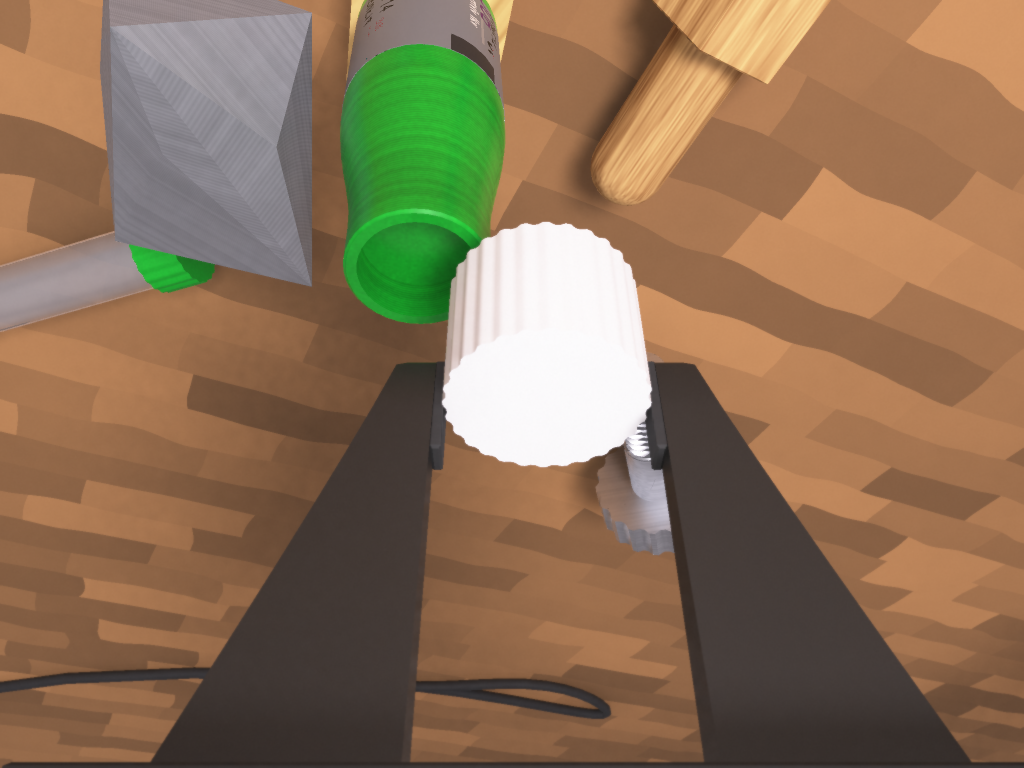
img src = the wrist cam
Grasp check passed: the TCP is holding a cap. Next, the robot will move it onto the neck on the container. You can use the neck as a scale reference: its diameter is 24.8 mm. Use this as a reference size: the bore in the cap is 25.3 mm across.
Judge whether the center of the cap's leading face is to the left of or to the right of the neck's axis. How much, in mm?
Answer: Right, 20.4 mm
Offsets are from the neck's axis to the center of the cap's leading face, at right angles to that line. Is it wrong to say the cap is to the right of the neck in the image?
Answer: No
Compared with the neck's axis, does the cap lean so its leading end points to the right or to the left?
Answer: Right
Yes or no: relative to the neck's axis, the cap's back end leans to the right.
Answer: No
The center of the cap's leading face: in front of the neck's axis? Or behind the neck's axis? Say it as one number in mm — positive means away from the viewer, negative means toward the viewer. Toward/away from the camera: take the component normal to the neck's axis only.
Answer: 0.4
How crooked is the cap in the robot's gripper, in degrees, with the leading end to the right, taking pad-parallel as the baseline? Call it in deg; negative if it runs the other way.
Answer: 0
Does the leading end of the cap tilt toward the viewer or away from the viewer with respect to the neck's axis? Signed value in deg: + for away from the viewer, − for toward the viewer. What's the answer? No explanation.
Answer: 0
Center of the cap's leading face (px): (542, 297)
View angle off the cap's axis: 42 degrees
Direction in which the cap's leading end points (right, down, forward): [0.00, -0.74, 0.67]
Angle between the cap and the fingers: 0 degrees
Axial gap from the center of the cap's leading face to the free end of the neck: 7.0 mm
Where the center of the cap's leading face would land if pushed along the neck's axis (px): (539, 269)
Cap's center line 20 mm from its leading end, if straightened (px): (552, 388)
